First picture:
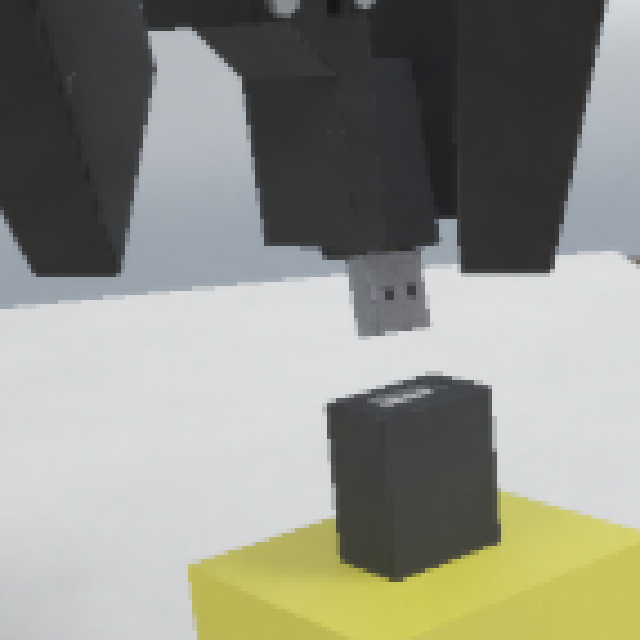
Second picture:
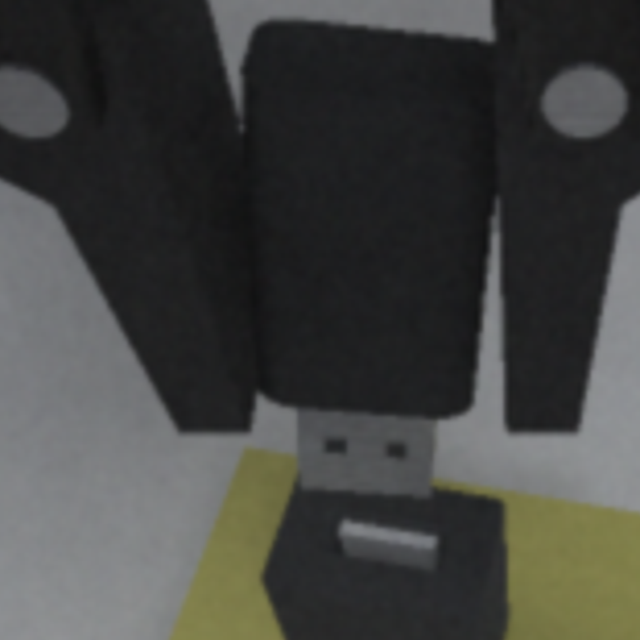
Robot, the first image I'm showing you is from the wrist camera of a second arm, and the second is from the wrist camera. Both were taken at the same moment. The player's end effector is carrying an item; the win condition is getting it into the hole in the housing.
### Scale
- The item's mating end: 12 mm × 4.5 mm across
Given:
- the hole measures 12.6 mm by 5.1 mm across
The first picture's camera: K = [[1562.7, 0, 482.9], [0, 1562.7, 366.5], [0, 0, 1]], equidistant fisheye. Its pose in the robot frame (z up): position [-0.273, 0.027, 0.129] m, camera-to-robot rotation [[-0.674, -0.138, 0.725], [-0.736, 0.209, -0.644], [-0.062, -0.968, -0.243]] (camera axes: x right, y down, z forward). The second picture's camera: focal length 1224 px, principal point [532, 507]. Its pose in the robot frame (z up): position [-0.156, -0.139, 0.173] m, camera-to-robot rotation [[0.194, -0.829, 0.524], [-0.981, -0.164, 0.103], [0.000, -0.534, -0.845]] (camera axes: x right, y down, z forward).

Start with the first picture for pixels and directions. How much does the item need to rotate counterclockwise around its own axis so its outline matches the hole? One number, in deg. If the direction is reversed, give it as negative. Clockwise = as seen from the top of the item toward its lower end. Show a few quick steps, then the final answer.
Across its lower end, its midline runs from [383, 334] to [406, 330]
Matched to the hole, that would run from [385, 334] to [404, 331]
So it's rolled about 11° counterclockwise
So: -11
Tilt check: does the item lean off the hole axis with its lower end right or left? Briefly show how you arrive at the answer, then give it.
Lower end at [395, 332]
10 mm back along its center line: [384, 265]
If it were straight, that would be at [390, 265]
The difference has a component of 5.6 px left
At about 6.84 px/mm, that's 5.6 / 6.84 = 0.8 mm
Its top leans asin(0.8 / 10) = 5° that way, so its lower end points right
So: right
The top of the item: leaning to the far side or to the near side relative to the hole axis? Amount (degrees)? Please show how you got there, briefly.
If it were straight, the item would be seen about 77° from end-on
It's seen about 90° from end-on
Its top leans 90 - 77 = 13° to the far side, so its lower end points to the near side
So: far side, 13 deg
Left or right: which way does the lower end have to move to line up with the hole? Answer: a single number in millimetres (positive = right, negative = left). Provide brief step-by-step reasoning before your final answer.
Lower end at [395, 332], hole at [408, 393]
Gap along the axis ≈ 9.4 mm
Pushed straight in, it lands at [399, 394]
Its miss has a component of 8.6 px left
Scale that way ≈ 6.75 px/mm
Offset = 8.6 / 6.75 = 1.3 mm
So: +1.3
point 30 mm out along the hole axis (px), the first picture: [393, 193]
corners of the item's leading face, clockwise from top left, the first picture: [356, 338], [379, 335], [432, 326], [409, 330]
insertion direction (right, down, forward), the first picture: [0.06, 0.97, 0.24]
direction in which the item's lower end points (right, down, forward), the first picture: [0.16, 0.99, 0.03]
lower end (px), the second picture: [367, 476]
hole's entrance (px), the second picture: [384, 538]
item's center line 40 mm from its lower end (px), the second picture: [377, 62]
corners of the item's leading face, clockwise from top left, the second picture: [304, 454], [433, 464], [430, 498], [298, 489]
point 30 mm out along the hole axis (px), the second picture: [345, 339]
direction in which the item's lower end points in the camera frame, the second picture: [-0.11, 0.69, 0.71]
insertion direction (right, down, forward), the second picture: [0.00, 0.53, 0.85]
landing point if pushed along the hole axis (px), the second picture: [377, 529]
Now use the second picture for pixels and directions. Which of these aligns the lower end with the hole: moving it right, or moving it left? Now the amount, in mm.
right, 0.5 mm
